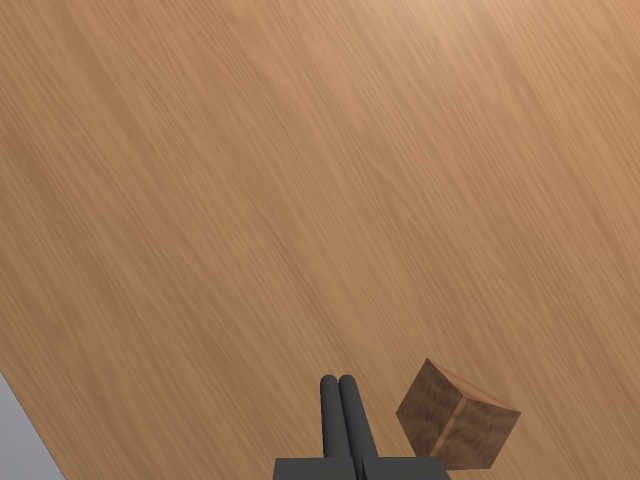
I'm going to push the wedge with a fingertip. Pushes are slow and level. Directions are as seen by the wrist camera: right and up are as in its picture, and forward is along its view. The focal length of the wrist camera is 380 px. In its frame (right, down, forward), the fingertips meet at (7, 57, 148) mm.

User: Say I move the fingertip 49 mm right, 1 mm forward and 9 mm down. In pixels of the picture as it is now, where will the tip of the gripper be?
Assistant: (462, 407)

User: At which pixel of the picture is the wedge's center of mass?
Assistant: (455, 418)

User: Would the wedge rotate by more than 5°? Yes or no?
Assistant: Yes

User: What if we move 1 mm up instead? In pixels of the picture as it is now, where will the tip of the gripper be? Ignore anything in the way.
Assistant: (337, 383)

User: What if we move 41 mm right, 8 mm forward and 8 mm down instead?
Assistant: (437, 398)

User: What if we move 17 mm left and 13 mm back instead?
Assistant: (290, 400)

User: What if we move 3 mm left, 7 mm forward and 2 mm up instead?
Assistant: (329, 374)

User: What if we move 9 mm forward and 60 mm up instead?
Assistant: (336, 232)
